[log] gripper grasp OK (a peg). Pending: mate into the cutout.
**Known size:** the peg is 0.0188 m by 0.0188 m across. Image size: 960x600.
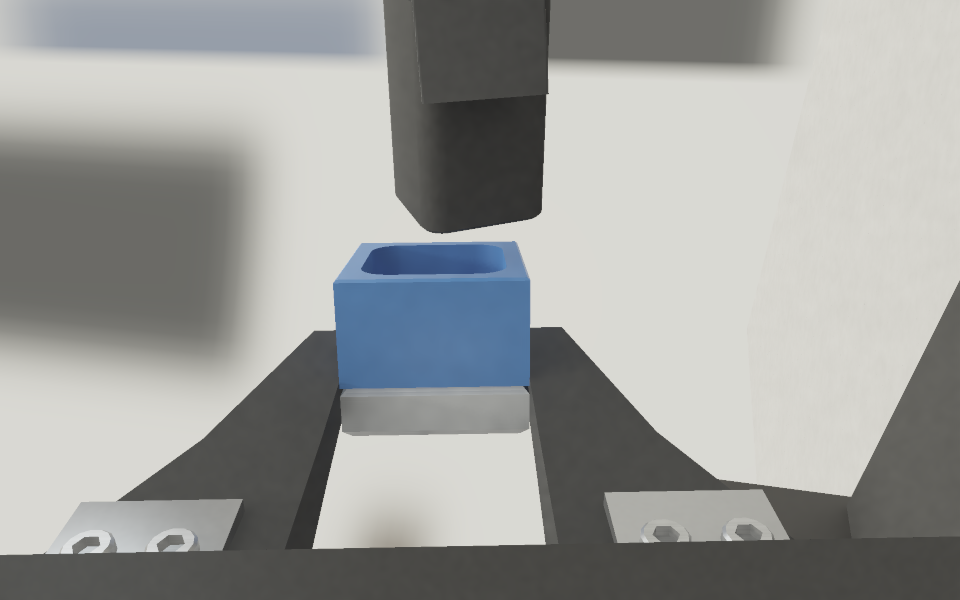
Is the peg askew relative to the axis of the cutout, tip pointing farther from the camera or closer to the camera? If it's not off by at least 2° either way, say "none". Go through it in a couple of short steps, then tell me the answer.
If it were straight, the peg would be seen about 82° from end-on
It's seen about 67° from end-on
Its back end leans 82 - 67 = 15° closer to the camera, so its tip points farther from the camera
Final answer: Farther
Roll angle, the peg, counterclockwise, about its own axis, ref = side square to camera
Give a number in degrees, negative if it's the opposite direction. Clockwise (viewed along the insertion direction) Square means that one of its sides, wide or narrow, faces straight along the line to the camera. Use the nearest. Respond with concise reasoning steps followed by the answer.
Across its tip, its midline runs from (411, 213) to (519, 196)
Square to the camera, that would run from (408, 204) to (524, 203)
So it's rolled about 21° counterclockwise
Final answer: 21
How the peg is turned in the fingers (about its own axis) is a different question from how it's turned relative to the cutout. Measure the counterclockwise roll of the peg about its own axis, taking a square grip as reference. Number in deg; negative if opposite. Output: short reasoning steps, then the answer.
Across its tip, its midline runs from (411, 213) to (519, 196)
Square in the fingers, that would run from (408, 204) to (524, 203)
So it's rolled about 21° counterclockwise
Final answer: 21
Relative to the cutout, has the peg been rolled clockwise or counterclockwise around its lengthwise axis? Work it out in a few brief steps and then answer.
Across its tip, its midline runs from (411, 213) to (519, 196)
Matched to the cutout, that would run from (408, 204) to (524, 203)
So it's rolled about 21° counterclockwise
Final answer: Counterclockwise
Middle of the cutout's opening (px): (435, 258)
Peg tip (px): (466, 204)
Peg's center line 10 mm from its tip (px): (465, 140)
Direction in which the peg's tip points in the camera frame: [0.00, 0.87, 0.50]
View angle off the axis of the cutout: 78°
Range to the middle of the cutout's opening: 11.6 cm
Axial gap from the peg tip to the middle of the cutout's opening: 8.3 mm
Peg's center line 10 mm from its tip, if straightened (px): (465, 137)
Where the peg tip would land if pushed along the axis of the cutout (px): (467, 257)
